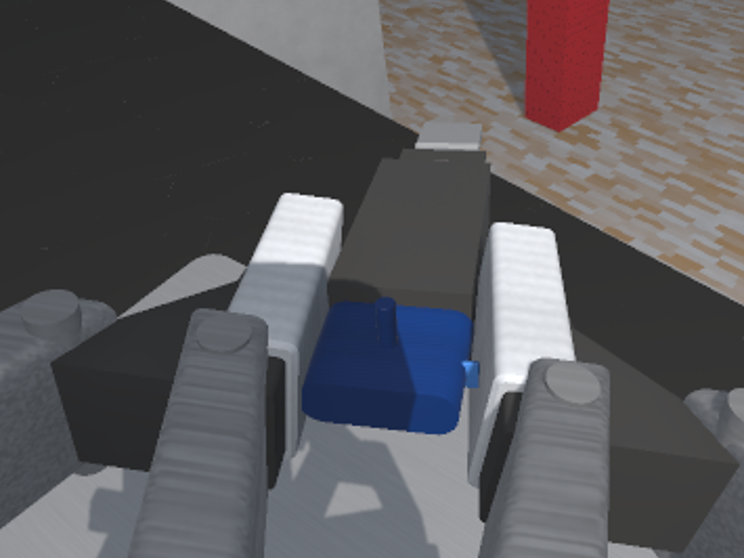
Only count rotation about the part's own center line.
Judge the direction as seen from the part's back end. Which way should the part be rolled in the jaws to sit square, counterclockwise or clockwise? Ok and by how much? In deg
9° clockwise

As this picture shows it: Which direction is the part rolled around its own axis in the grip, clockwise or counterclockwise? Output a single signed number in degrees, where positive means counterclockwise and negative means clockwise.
9

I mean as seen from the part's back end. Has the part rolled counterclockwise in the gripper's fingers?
Yes

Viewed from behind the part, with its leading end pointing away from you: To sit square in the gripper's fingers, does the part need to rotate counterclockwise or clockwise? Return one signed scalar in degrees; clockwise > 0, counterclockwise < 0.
9
